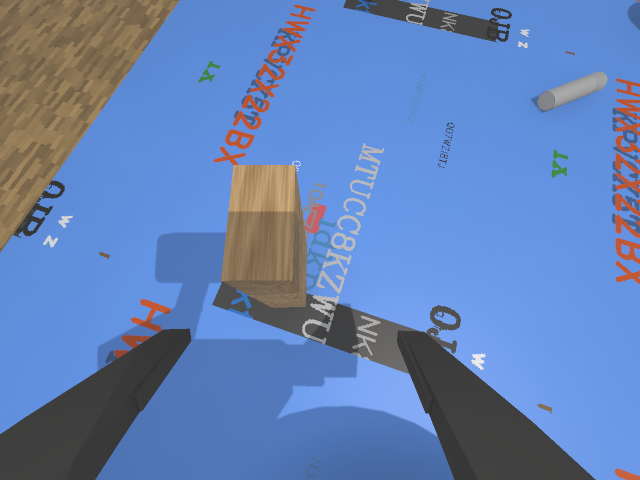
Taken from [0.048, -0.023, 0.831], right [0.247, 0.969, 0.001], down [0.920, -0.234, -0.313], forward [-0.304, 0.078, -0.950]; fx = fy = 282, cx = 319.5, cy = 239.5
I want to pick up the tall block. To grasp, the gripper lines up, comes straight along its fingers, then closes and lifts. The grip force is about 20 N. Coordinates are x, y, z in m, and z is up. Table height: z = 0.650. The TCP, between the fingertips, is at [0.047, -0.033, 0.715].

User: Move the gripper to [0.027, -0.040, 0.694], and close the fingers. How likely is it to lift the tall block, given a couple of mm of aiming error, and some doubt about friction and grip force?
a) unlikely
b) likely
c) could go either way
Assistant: b

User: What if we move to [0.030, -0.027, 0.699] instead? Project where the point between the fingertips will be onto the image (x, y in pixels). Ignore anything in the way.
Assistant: [301, 294]

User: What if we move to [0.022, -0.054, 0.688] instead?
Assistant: [246, 294]
